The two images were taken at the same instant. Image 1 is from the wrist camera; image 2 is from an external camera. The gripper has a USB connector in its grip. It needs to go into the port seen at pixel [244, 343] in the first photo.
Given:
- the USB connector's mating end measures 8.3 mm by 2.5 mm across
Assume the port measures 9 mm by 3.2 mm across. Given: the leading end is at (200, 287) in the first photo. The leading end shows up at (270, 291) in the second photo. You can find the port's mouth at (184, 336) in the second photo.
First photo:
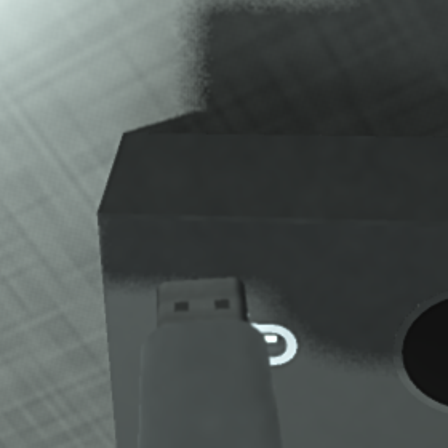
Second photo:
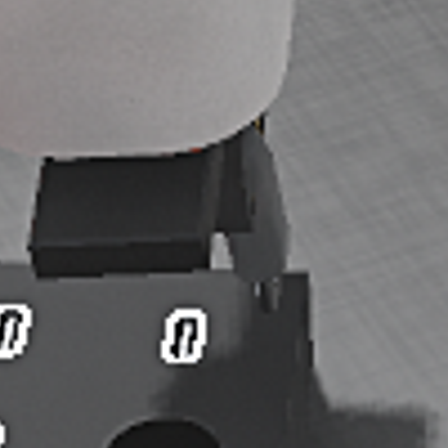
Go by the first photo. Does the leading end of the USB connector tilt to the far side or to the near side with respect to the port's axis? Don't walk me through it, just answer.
near side

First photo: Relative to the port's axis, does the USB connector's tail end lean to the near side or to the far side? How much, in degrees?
far side, 6°

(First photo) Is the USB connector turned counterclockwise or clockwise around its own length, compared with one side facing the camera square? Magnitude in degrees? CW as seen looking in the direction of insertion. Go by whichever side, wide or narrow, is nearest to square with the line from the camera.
0°

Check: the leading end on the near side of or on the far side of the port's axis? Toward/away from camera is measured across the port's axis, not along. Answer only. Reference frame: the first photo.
near side

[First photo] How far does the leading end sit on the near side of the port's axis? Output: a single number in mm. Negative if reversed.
10.9

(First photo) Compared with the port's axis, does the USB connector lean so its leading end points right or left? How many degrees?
left, 7°

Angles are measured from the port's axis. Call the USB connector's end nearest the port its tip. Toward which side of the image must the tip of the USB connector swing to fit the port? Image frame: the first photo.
Right
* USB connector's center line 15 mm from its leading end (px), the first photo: (209, 437)
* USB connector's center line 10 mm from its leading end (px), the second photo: (258, 238)
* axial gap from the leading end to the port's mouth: 5.2 mm
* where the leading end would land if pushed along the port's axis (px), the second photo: (271, 321)
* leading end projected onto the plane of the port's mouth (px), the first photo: (204, 252)
